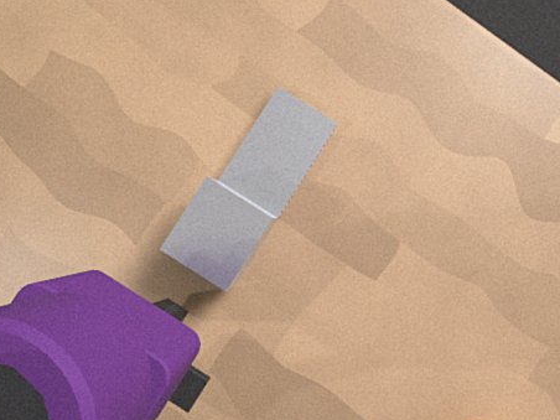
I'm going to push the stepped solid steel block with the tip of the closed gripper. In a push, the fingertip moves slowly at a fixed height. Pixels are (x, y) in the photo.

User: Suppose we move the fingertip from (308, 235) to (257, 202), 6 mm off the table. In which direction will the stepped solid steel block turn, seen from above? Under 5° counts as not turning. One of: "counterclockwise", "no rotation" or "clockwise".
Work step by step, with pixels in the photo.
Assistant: In the photo, it goes mostly left.
The center of mass is at (237, 212).
The push's line passes above the center of mass.
Pushing left, above the center of mass, turns it counterclockwise.
Answer: counterclockwise
